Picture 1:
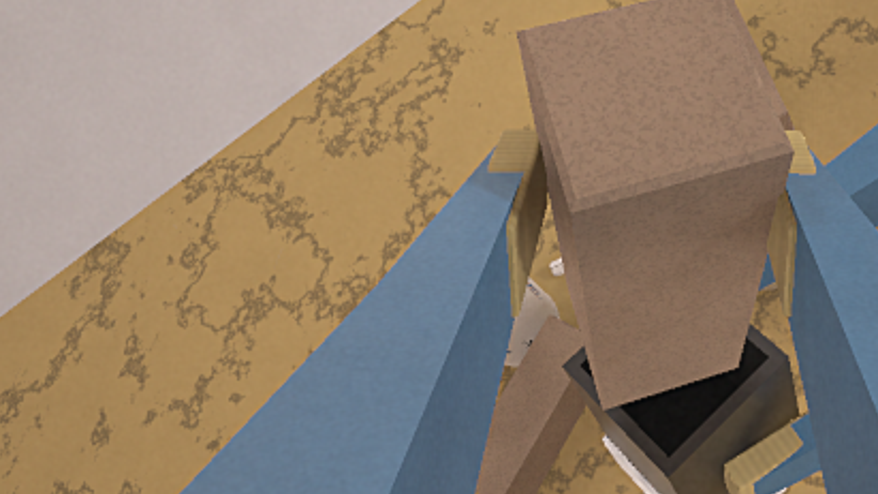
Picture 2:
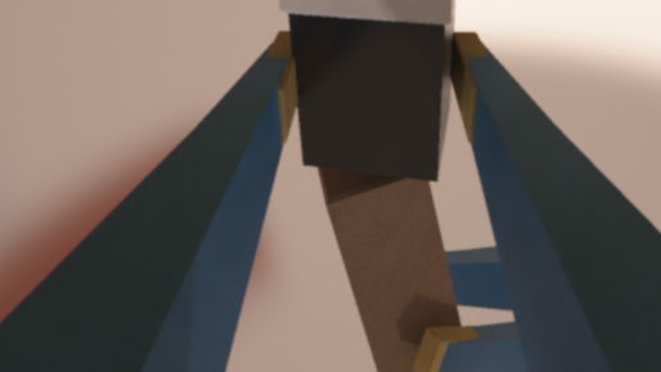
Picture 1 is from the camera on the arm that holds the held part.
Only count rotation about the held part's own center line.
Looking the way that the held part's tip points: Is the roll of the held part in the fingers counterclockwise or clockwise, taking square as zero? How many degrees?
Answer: Counterclockwise, 17.6°
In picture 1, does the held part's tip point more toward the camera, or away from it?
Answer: Away
